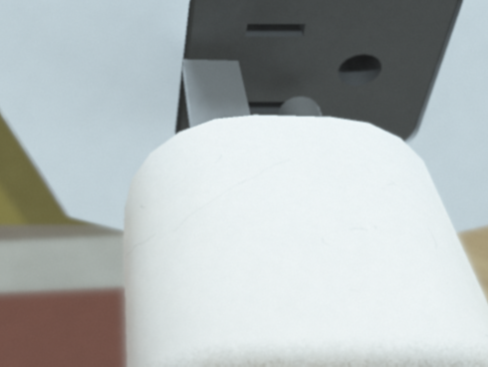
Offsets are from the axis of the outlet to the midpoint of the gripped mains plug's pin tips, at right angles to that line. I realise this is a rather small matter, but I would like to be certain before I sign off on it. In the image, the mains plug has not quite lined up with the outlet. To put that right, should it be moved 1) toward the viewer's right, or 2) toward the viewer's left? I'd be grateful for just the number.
1

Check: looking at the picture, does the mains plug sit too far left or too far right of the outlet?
Too far left

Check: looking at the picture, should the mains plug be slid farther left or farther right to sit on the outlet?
Farther right

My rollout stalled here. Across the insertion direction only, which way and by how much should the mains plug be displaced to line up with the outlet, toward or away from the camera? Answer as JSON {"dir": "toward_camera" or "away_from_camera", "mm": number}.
{"dir": "toward_camera", "mm": 1.1}

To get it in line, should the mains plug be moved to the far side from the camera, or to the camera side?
To the camera side, 1.1 mm.

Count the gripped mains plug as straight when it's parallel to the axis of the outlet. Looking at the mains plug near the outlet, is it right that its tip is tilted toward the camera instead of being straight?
No
